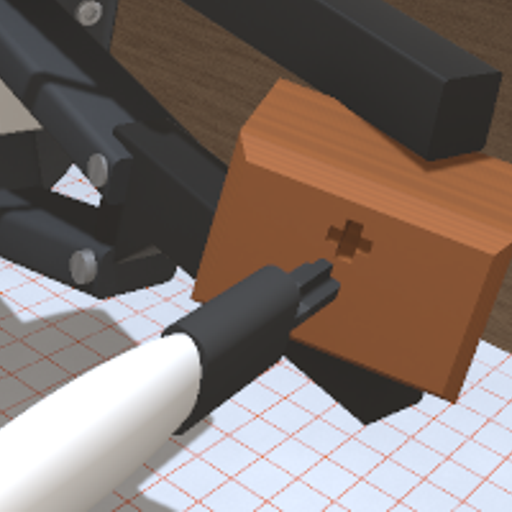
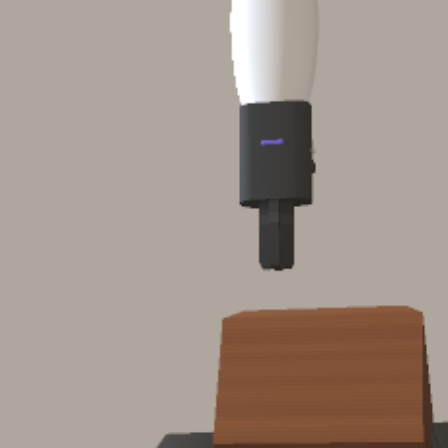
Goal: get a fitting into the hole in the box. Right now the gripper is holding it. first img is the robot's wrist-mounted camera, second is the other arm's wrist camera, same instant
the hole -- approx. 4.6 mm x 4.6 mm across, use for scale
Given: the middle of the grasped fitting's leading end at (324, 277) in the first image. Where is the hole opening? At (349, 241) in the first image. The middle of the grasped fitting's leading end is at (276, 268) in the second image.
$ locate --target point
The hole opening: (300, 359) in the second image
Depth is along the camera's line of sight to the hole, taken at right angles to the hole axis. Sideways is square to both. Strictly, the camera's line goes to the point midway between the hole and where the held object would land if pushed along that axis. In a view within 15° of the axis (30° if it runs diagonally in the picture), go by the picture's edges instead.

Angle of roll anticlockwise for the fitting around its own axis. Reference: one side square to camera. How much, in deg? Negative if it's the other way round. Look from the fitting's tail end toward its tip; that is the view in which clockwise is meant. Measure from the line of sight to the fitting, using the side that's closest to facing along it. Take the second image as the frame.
-9
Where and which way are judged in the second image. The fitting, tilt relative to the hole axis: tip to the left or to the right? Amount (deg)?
Right, 4°
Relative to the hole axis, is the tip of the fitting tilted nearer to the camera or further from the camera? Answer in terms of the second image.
Further
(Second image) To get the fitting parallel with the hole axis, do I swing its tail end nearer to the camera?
No
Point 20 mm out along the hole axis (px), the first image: (294, 365)
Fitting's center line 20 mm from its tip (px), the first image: (173, 381)
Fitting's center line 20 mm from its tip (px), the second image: (275, 105)
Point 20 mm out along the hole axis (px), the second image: (307, 212)
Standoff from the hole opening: 12 mm
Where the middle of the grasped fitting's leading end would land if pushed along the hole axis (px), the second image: (271, 358)
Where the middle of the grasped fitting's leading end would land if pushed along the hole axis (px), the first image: (353, 211)
